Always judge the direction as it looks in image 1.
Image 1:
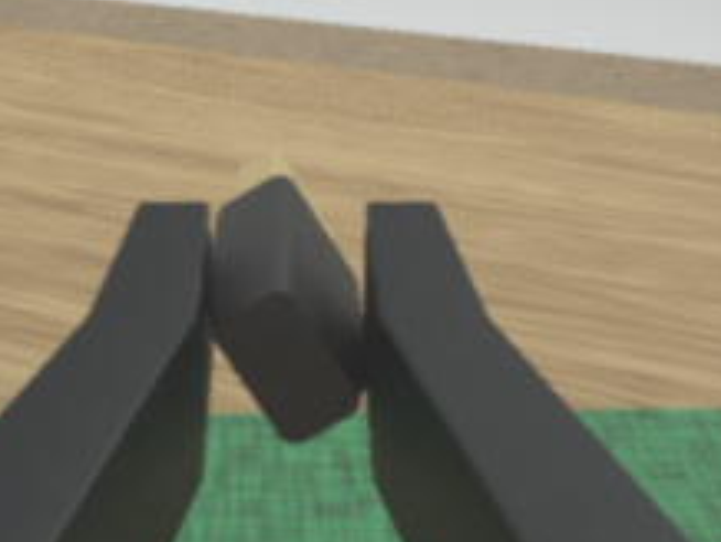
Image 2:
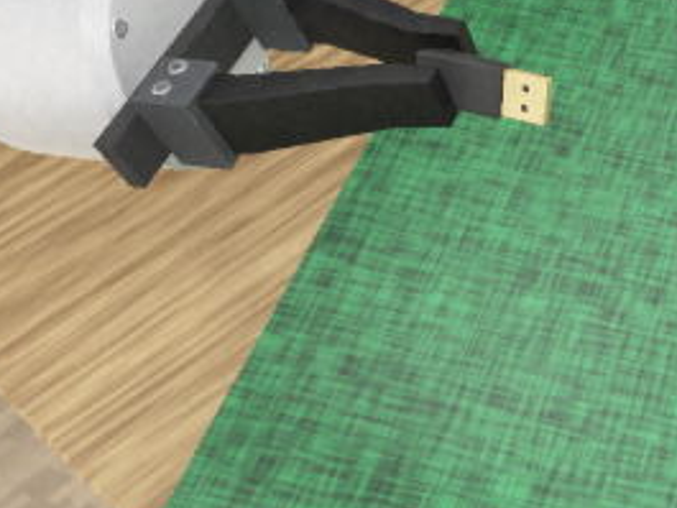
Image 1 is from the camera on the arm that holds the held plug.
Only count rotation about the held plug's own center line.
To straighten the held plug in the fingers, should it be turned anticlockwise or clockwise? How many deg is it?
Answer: 32° clockwise

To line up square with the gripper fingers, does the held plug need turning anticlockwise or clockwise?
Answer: Clockwise
